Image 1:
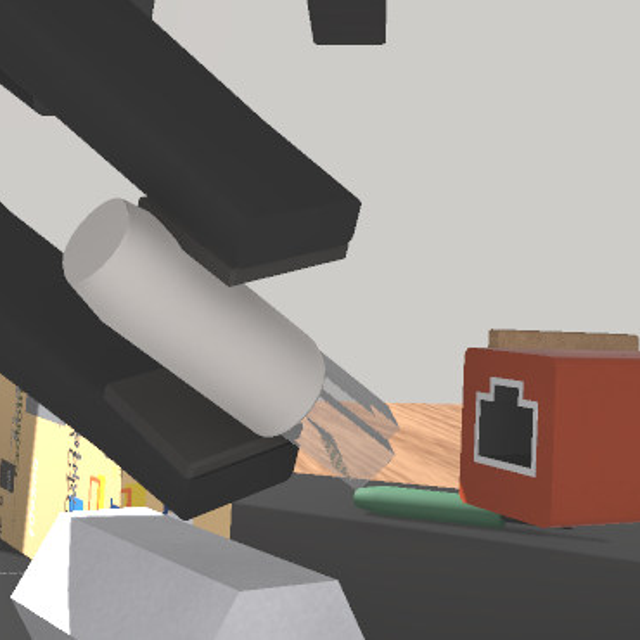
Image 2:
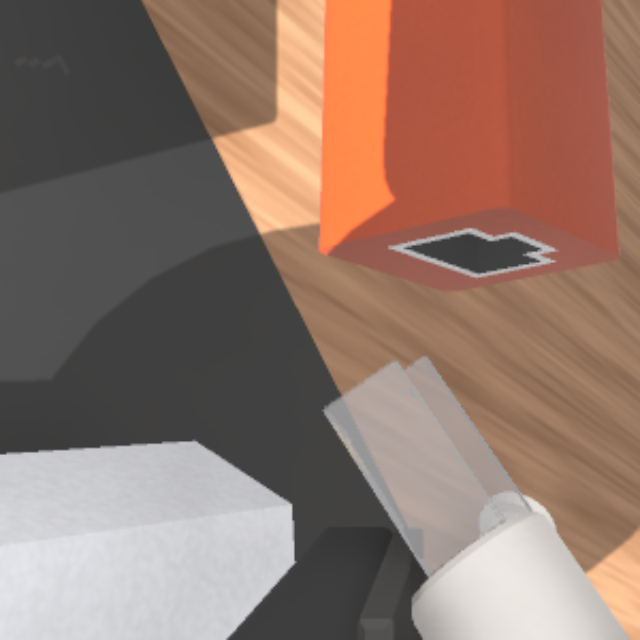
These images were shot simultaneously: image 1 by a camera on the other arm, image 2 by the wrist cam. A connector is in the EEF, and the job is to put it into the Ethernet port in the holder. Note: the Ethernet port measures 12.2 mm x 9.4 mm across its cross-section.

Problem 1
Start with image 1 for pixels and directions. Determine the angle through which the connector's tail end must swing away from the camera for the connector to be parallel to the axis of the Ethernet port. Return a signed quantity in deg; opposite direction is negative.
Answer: 17
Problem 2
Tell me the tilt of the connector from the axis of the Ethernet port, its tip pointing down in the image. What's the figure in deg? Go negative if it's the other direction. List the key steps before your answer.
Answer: Tip at (364, 446)
30 mm back along its center line: (201, 321)
If it were straight, that would be at (136, 451)
The difference has a component of 127.2 px up in the image
At about 8.67 px/mm, that's 127.2 / 8.67 = 14.7 mm
Its tail end leans asin(14.7 / 30) = 29° that way, so its tip points down in the image
Final answer: 29
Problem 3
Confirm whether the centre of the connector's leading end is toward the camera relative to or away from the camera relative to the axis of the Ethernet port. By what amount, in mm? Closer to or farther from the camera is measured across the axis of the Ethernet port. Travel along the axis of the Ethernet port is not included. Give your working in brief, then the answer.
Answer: Image 1: tip at (364, 446), Ethernet port at (505, 432)
Image 2: tip at (371, 401), Ethernet port at (474, 254)
Let g be the gap along the axis, d the offset away from image 1's camera, and s the offset downward in image 1
s ≈ 1.4 mm
In image 1 it looks 18.0 mm out along the axis: 0.84 g + 0.55 d = 18.0
In image 2 it looks 11.5 mm out along the axis: 0.96 g - 0.2 d + 0.18 s = 11.5
Solving: g = 14.1 mm, d = 11.3 mm
Final answer: away, 11.3 mm
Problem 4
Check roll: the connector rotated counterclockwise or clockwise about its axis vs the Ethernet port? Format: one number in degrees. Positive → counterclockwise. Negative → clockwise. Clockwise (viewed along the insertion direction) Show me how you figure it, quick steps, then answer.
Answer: Across its tip, its midline runs from (339, 469) to (389, 423)
Matched to the Ethernet port, that would run from (347, 477) to (380, 416)
So it's rolled about 30° clockwise
Final answer: -30
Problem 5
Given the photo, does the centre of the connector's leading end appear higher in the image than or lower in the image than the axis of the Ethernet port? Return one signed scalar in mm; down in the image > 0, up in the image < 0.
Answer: 1.4
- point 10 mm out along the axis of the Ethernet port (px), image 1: (436, 433)
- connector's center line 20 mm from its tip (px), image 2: (513, 618)
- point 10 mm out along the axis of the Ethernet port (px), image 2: (477, 364)
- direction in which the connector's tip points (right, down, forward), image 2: [-0.58, -0.72, 0.38]
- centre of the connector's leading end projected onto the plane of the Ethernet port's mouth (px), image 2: (372, 233)
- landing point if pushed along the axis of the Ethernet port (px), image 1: (458, 444)
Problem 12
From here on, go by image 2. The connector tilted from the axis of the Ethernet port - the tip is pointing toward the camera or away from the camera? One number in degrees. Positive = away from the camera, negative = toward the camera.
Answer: 10
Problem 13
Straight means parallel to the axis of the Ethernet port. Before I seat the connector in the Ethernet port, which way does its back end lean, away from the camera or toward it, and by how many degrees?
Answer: Toward the camera, by 10 degrees.
